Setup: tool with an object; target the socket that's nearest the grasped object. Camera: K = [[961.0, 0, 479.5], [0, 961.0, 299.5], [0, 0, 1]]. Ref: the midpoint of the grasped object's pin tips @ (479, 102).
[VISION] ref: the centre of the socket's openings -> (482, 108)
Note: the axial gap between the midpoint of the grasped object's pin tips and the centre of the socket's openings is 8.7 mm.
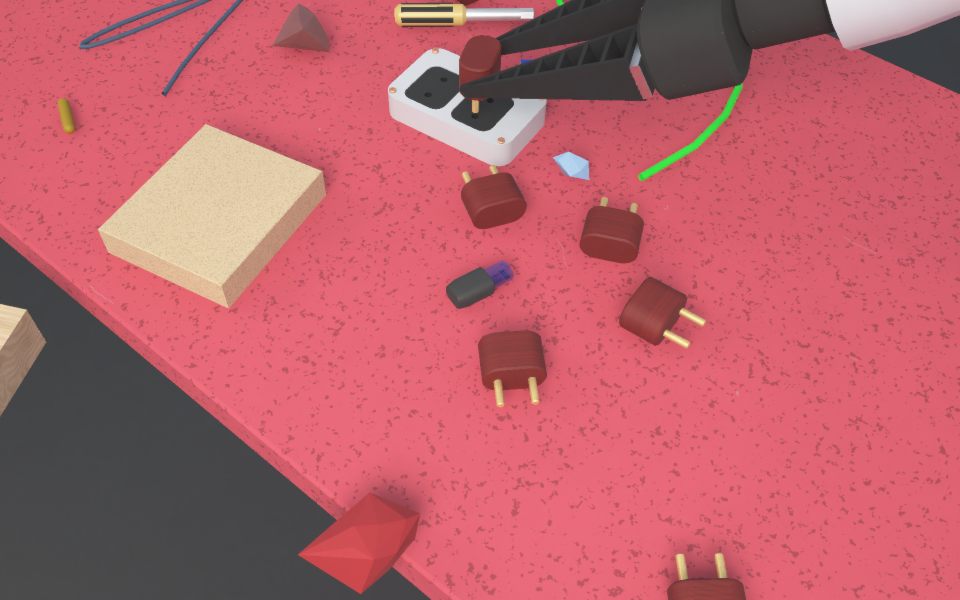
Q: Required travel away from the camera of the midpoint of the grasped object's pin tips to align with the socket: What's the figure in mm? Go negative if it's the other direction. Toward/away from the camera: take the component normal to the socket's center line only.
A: 4
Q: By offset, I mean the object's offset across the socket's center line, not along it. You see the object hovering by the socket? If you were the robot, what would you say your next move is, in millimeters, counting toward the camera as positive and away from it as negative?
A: -4 mm
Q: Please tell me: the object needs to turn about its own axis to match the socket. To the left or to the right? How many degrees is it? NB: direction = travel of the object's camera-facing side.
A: Left, 16.7°
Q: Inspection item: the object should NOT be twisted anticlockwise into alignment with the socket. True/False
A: True
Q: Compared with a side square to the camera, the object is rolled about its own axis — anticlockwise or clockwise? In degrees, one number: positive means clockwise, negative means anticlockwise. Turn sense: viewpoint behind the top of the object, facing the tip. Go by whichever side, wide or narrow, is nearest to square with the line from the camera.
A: 16.0
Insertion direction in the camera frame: [-0.01, 0.60, 0.80]
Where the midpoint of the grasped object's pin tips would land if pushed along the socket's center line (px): (479, 112)
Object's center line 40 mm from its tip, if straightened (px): (480, 53)
